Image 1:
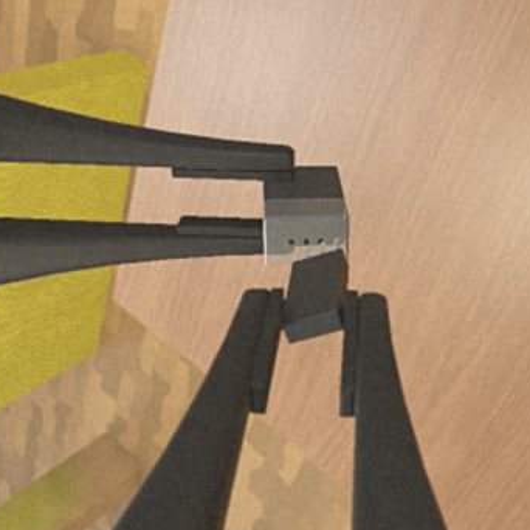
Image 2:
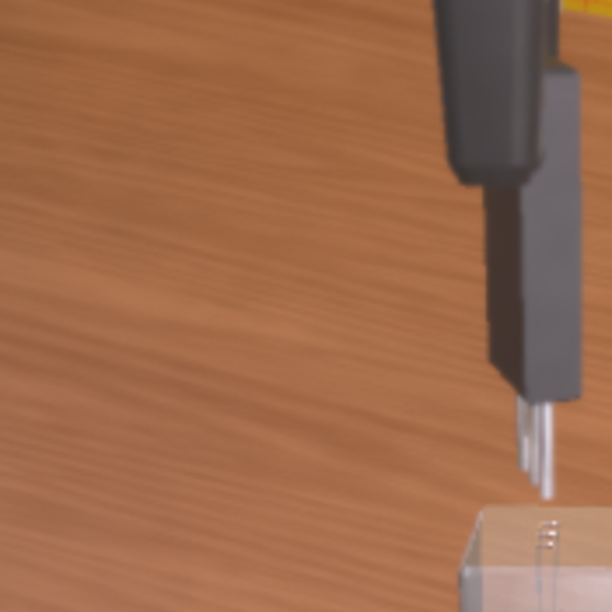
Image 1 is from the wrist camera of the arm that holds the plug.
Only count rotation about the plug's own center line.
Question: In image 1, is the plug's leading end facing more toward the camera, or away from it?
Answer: away

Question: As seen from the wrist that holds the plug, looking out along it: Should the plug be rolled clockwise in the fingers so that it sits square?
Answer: yes
